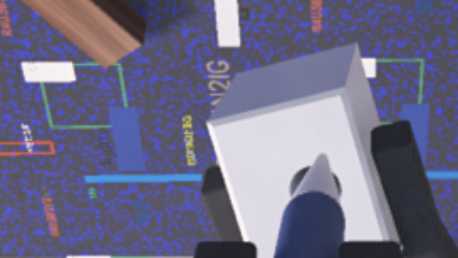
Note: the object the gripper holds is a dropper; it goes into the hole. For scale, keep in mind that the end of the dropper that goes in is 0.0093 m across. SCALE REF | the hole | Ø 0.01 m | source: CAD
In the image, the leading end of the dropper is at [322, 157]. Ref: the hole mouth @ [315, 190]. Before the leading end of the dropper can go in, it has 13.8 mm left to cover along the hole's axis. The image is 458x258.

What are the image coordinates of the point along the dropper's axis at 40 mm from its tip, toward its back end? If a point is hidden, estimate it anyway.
[309, 247]
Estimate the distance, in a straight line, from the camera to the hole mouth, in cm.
22.5 cm
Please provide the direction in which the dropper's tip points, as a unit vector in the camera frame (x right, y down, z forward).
[0.06, -0.20, 0.98]
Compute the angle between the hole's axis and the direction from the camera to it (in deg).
22°
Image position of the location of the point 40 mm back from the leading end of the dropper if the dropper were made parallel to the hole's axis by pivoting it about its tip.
[296, 251]
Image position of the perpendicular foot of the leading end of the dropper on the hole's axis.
[307, 218]
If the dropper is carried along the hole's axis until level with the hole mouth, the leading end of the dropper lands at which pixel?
[329, 133]
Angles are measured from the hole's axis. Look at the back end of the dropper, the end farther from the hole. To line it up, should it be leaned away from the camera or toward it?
Away
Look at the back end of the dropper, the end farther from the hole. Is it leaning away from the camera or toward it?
Toward it
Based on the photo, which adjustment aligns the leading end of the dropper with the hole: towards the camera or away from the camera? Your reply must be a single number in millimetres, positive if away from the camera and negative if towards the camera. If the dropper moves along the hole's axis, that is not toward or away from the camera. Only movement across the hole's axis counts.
11.7
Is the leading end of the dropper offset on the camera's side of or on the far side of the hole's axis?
Camera's side
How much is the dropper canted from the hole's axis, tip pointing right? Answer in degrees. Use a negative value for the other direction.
-2
